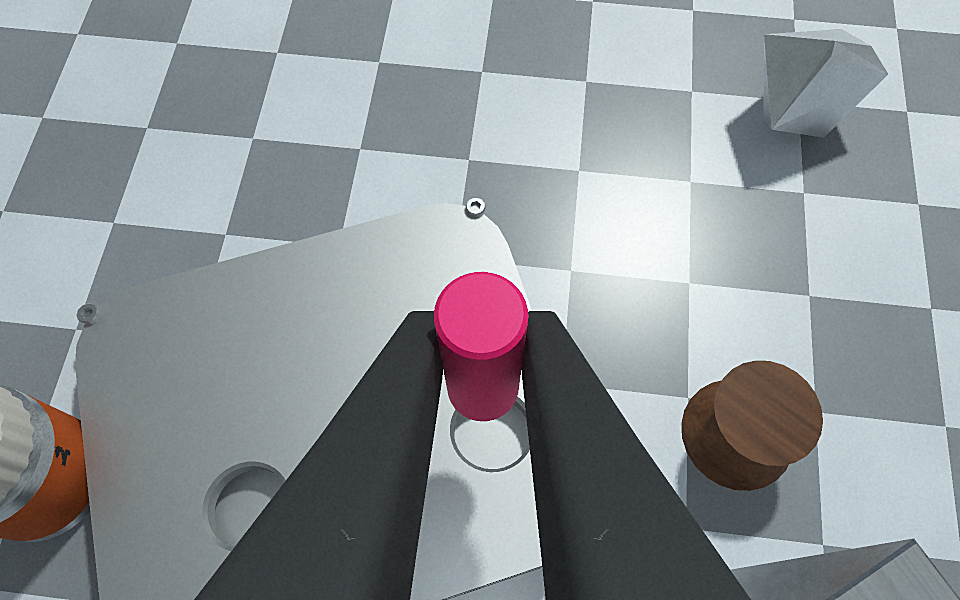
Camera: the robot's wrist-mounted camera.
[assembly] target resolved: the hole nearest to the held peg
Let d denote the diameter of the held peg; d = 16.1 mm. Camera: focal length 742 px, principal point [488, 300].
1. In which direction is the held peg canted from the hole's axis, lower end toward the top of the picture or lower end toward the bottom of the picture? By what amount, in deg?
0°

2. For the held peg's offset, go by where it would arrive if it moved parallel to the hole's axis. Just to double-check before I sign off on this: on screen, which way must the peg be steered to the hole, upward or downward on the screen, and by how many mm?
Downward, 1.8 mm

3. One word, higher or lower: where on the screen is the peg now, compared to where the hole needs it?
higher

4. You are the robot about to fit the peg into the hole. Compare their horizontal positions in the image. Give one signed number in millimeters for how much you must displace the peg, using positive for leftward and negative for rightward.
-2.2 mm

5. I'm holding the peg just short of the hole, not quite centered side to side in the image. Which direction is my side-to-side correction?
Rightward.

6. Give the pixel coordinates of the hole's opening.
[492, 429]

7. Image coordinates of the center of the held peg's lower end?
[483, 387]

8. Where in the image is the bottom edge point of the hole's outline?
[492, 468]

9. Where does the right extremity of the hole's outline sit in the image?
[530, 429]

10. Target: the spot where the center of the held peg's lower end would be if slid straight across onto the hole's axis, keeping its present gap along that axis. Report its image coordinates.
[492, 395]

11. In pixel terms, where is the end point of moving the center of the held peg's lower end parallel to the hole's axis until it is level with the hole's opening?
[483, 422]
